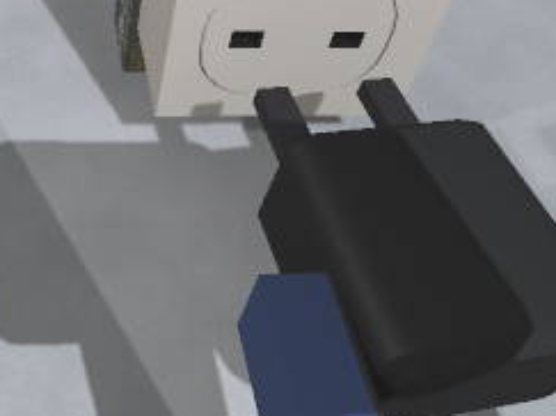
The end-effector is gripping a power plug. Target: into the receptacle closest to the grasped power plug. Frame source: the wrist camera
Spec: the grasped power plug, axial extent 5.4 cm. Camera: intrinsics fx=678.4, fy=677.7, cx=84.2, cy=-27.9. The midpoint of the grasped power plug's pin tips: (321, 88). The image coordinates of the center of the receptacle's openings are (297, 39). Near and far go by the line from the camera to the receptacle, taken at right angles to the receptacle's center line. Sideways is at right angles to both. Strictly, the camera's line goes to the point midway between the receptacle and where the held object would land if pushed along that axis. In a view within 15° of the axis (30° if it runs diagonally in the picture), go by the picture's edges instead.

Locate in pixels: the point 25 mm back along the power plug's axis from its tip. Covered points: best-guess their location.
(383, 202)

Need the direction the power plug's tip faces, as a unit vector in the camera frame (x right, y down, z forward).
[-0.16, -0.65, 0.74]

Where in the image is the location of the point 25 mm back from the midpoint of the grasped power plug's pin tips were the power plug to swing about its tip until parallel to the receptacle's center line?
(373, 195)

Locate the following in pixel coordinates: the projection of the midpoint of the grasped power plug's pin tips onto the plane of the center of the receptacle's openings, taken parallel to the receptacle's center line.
(299, 42)

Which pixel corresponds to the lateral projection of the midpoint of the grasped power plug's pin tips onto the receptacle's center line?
(319, 84)

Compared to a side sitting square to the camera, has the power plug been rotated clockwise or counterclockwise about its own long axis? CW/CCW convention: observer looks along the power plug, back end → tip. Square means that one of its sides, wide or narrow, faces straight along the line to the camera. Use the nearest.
clockwise

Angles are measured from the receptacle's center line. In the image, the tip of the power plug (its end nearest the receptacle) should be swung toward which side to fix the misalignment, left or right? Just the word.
right

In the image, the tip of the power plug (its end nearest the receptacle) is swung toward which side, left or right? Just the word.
left

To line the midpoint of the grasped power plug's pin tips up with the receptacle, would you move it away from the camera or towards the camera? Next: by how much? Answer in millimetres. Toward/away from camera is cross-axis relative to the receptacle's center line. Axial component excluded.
1.1 mm towards

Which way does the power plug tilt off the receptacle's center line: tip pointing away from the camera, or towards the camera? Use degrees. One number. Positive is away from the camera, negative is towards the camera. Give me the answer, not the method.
-8

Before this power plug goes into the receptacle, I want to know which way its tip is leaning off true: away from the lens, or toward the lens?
Toward the lens
